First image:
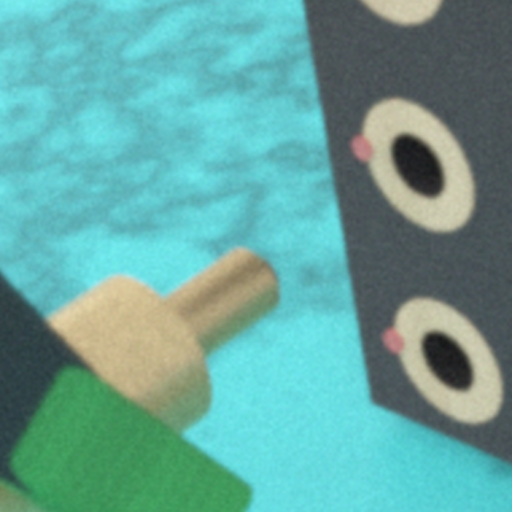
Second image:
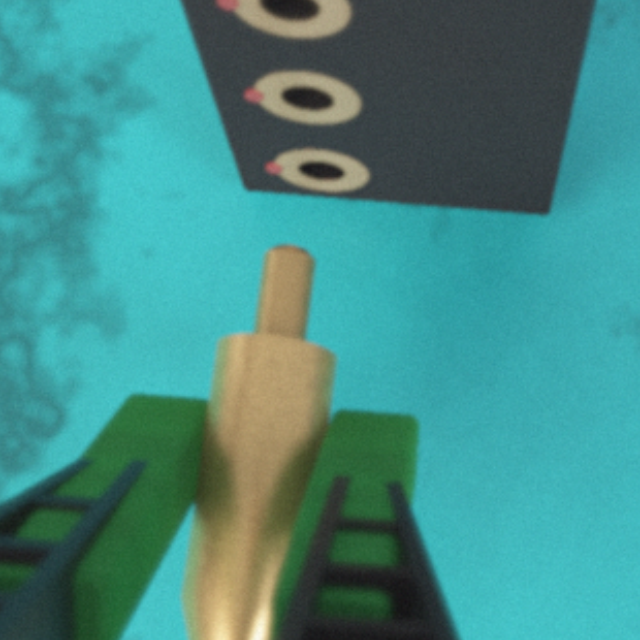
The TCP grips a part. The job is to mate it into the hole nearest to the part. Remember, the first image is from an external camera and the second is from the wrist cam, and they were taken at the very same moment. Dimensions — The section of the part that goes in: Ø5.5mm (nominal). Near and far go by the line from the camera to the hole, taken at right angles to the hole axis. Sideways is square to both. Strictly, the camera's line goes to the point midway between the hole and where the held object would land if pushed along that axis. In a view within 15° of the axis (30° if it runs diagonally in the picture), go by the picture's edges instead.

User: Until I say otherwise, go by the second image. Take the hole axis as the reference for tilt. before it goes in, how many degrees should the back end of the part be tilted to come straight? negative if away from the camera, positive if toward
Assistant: +2°
